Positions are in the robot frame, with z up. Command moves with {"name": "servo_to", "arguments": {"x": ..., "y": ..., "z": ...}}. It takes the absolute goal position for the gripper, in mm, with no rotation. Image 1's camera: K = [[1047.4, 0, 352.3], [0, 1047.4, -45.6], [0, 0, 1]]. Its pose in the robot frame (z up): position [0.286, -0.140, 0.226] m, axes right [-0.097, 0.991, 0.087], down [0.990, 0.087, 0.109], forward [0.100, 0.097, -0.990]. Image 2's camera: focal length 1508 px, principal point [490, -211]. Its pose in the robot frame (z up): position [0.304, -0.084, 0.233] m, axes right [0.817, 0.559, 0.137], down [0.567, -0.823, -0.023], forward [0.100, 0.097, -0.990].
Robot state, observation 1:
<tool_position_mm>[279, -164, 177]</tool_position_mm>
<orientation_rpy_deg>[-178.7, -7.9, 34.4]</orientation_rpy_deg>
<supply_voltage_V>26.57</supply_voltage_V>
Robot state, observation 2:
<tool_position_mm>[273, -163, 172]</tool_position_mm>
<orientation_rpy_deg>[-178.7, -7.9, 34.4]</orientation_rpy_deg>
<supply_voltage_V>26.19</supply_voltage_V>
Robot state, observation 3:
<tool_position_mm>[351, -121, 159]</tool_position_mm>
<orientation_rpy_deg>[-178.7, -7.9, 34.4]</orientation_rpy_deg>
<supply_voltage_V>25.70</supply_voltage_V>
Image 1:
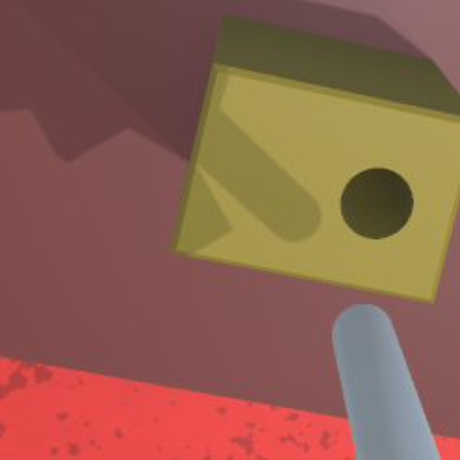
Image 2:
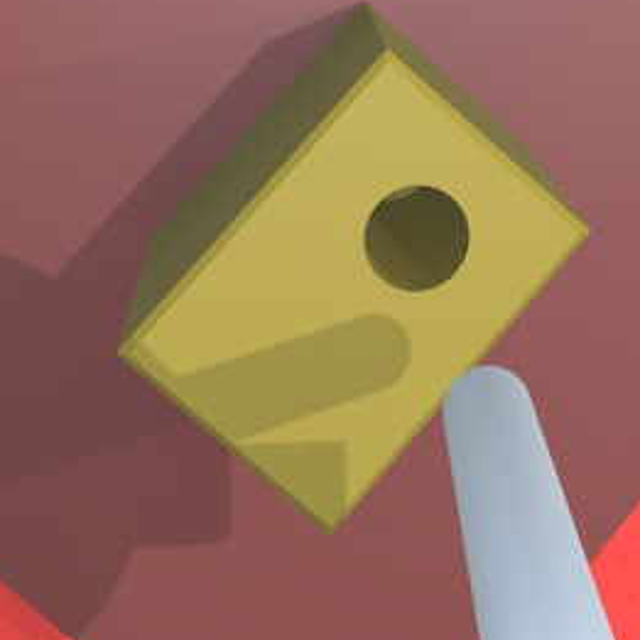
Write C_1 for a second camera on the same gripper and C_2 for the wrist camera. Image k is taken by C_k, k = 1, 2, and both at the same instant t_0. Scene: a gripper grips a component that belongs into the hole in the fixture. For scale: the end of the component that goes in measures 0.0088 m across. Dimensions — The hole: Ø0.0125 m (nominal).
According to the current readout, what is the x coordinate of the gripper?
351

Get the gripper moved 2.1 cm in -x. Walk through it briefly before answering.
Now at [351, -121, 159]
Move by [-21, 0, 0]
x: 351 - 21 = 330
y: -121 + 0 = -121
z: 159 + 0 = 159
So: {"name": "servo_to", "arguments": {"x": 330, "y": -121, "z": 159}}

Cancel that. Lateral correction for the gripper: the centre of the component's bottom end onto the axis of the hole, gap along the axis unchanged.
{"name": "servo_to", "arguments": {"x": 343, "y": -116, "z": 159}}

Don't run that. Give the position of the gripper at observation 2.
[273, -163, 172]
